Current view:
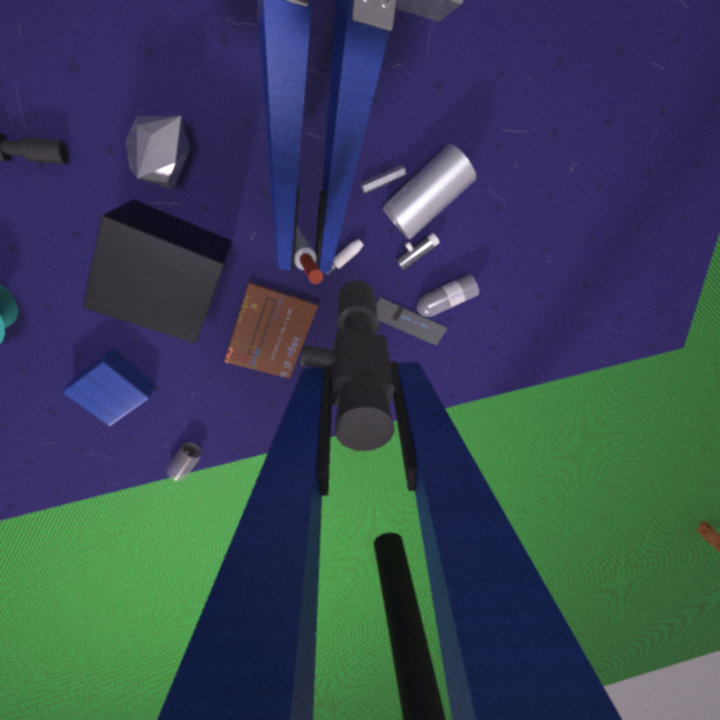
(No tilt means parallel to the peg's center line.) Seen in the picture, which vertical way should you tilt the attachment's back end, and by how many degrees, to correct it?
Up, 3°

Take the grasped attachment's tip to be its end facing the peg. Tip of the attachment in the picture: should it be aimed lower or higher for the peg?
lower

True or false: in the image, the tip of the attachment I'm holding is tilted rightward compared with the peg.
True

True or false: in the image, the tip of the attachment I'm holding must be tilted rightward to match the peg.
False

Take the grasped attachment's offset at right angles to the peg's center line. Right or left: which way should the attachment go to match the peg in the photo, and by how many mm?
Left, 10.0 mm

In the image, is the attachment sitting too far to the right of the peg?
Yes

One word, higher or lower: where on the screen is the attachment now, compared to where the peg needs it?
higher
